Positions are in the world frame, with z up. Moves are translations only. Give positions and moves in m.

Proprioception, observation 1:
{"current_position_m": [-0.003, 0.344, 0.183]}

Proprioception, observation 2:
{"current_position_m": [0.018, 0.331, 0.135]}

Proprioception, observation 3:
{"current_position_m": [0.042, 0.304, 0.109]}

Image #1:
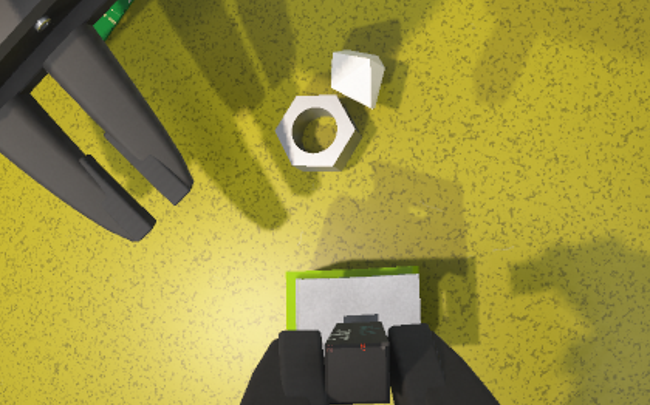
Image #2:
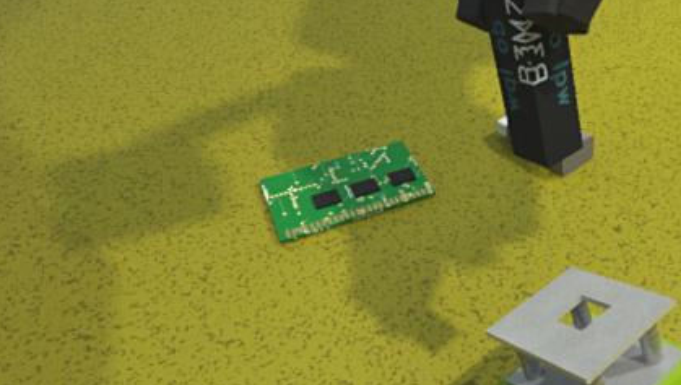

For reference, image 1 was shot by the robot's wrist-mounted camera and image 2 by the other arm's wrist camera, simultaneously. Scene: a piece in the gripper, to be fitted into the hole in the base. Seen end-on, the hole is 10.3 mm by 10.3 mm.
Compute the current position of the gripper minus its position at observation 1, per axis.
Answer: [0.045, -0.040, -0.074]
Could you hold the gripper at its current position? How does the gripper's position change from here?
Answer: [0.000, 0.000, 0.000]
